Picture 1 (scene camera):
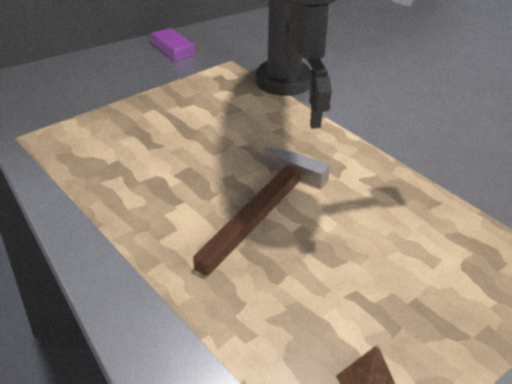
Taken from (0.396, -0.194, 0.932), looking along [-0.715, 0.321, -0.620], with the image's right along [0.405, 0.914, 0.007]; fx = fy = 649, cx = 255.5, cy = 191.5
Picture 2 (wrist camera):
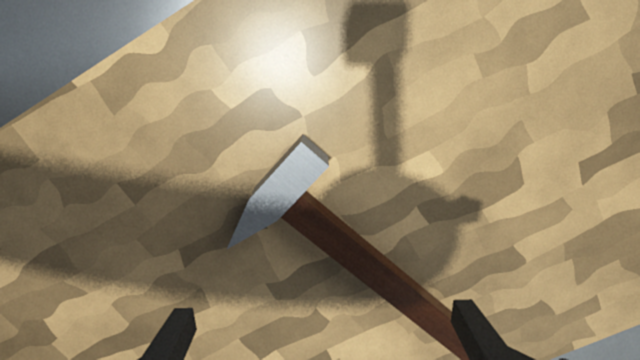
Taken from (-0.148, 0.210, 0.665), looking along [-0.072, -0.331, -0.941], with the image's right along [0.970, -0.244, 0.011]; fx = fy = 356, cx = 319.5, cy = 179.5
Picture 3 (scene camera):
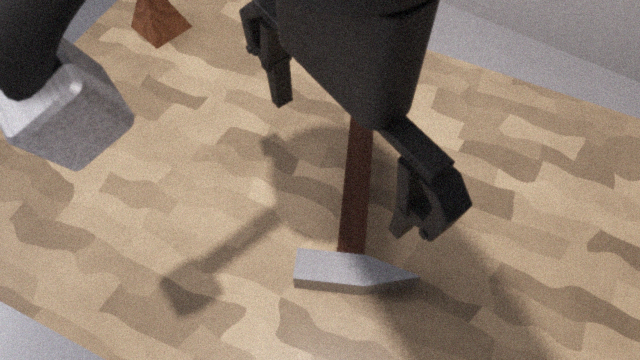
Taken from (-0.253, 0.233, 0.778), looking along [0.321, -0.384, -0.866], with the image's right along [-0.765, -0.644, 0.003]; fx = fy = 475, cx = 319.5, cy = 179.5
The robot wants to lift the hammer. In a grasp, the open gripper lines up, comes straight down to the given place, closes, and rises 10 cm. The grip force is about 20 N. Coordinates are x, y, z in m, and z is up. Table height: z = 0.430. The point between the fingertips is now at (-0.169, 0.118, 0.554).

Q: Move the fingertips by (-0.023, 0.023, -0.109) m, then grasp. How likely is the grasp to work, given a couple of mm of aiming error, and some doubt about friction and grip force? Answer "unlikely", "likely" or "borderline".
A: likely

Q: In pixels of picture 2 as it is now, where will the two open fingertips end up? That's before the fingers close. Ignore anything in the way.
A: (202, 180) and (352, 176)

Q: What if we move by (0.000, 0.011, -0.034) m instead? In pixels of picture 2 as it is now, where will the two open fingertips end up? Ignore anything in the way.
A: (209, 248) and (422, 242)

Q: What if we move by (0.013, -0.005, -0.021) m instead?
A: (241, 288) and (464, 281)

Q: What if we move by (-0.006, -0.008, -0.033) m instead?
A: (211, 284) and (416, 278)

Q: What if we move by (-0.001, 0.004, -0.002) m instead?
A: (190, 307) and (447, 300)

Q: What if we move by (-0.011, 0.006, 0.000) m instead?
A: (160, 311) and (419, 304)

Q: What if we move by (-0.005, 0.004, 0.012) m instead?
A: (167, 337) and (449, 329)

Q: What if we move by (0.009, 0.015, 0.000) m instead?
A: (202, 281) and (470, 273)
